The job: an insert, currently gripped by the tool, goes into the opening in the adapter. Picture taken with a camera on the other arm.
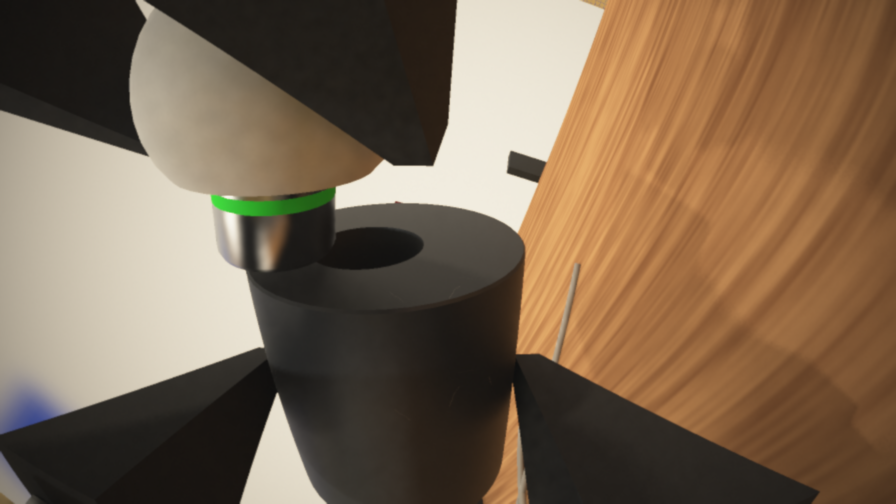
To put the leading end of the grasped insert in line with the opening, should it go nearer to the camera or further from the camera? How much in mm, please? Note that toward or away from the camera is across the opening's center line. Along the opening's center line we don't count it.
further, 2.1 mm
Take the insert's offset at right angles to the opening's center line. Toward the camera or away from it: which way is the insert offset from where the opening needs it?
Toward
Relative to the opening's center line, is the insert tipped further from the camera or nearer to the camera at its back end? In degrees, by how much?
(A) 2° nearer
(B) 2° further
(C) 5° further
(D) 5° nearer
D
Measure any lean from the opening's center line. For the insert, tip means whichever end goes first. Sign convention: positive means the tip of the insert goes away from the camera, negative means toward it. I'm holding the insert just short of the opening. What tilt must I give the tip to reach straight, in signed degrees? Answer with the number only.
-5
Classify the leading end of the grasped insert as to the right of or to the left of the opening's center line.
left
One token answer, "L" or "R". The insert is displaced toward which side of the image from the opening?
L
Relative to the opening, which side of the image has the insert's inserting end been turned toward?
Left
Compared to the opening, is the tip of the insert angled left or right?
Left.
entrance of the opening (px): (366,245)
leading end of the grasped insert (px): (276,244)
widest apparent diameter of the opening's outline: 115 px
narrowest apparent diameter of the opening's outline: 42 px
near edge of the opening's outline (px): (376,268)
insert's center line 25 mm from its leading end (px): (272,113)
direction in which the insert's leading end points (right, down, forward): [-0.11, 0.90, 0.42]
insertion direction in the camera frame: [0.00, 0.93, 0.37]
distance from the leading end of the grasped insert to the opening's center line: 18.1 mm
